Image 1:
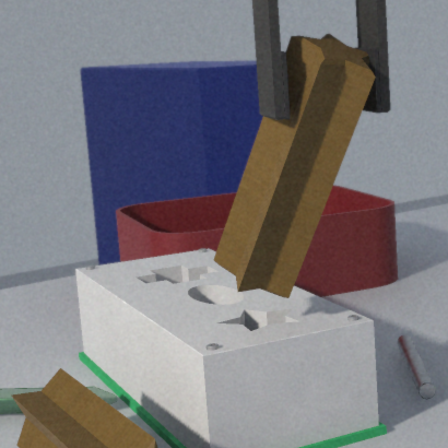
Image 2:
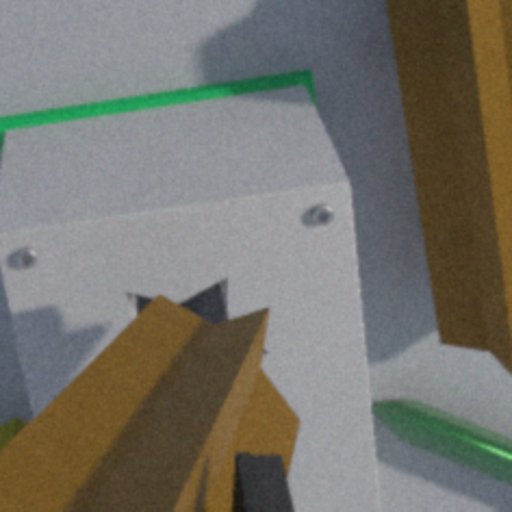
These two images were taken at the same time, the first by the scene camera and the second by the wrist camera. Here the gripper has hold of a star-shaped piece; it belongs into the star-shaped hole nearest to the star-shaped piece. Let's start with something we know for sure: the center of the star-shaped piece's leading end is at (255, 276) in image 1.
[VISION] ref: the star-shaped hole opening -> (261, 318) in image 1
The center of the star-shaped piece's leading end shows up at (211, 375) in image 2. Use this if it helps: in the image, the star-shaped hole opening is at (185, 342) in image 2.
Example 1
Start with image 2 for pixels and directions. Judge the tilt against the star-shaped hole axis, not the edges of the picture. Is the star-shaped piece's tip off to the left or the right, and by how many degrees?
The right, 11°

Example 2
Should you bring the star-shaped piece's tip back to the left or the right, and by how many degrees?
The left, 11°

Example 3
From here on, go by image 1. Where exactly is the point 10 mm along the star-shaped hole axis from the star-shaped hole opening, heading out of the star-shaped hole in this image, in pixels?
(259, 292)

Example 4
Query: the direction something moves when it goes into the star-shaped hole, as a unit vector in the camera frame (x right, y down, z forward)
[0.04, 0.98, 0.17]

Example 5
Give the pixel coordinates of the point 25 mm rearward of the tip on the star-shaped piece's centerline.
(276, 219)

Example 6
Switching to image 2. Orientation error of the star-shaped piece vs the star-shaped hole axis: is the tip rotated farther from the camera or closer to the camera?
Farther

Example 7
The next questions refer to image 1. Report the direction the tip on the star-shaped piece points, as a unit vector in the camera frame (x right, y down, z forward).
[-0.37, 0.83, 0.41]

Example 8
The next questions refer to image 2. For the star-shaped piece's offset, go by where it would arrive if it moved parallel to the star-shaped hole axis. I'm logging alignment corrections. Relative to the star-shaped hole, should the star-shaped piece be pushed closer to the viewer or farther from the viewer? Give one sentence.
It should be pushed farther from the viewer.

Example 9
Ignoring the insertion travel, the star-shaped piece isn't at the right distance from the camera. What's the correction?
Move it farther from the camera.

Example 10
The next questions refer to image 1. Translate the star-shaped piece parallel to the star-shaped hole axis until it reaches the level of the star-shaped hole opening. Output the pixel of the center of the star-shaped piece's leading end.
(259, 324)

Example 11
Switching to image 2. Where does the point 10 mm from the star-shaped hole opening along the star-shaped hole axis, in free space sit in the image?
(190, 378)

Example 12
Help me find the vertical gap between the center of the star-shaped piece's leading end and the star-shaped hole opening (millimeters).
18.1

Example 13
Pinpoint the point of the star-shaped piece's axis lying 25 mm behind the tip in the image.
(186, 420)

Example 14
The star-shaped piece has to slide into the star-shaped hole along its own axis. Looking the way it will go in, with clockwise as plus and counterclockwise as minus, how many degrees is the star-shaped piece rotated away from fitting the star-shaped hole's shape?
+10°

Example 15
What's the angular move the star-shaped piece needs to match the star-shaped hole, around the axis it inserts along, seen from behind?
10 degrees counterclockwise

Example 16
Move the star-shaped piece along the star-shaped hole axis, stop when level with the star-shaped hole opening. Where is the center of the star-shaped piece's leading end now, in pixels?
(200, 310)

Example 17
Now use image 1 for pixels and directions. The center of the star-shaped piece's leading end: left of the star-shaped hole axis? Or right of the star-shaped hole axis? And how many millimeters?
0.9 mm left
